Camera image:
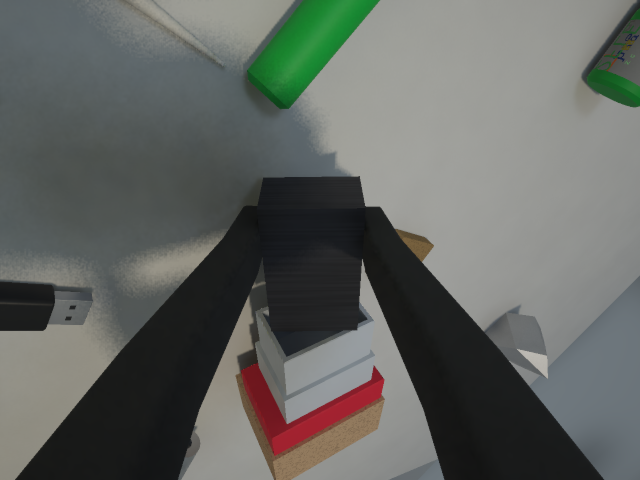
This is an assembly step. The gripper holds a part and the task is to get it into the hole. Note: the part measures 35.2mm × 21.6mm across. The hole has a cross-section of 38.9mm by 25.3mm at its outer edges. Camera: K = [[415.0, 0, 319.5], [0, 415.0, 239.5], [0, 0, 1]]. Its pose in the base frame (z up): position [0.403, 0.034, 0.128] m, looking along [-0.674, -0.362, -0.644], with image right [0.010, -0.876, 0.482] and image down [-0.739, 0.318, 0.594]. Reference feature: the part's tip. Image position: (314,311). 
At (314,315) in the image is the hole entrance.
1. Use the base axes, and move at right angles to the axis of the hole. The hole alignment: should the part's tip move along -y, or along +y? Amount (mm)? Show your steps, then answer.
Move right ≈ 0.1 mm, along [0.00, -0.88, 0.47]
Move farther from the camera ≈ 0.4 mm, along [0.00, -0.47, -0.88]
y: 0.1 × -0.88 + 0.4 × -0.47 = -0.3 mm
Answer: -y, 0.3 mm
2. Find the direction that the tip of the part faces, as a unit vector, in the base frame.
[-1.00, 0.03, 0.09]
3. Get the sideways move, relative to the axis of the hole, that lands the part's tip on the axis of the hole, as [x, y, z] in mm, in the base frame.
[0.0, -0.3, -0.3]
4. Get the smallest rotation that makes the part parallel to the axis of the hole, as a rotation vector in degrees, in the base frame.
[0, -5, 2]
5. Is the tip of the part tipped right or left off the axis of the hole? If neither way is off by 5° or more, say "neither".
neither
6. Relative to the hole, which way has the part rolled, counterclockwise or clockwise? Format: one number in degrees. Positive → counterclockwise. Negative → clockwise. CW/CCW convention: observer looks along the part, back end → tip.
-28
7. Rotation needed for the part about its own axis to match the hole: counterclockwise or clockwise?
Counterclockwise
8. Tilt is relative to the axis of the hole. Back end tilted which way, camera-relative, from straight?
Away from the camera.
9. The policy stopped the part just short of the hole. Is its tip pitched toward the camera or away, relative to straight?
Its tip is pitched toward the camera.
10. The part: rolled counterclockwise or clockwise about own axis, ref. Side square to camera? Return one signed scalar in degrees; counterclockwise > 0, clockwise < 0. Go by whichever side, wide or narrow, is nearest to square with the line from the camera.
-1
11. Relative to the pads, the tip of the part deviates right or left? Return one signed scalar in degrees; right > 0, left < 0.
1
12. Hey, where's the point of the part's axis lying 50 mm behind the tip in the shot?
(311,213)
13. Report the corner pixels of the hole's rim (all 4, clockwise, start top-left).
(261,312), (338,280), (367,319), (286,357)
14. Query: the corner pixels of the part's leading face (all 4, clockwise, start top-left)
(275,294), (353,293), (357,330), (271,331)
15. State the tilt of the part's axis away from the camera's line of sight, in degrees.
43°
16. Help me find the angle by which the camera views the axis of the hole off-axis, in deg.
37°
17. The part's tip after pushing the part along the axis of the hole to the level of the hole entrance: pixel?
(314,316)
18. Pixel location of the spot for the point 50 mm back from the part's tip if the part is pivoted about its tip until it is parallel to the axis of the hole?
(314,222)
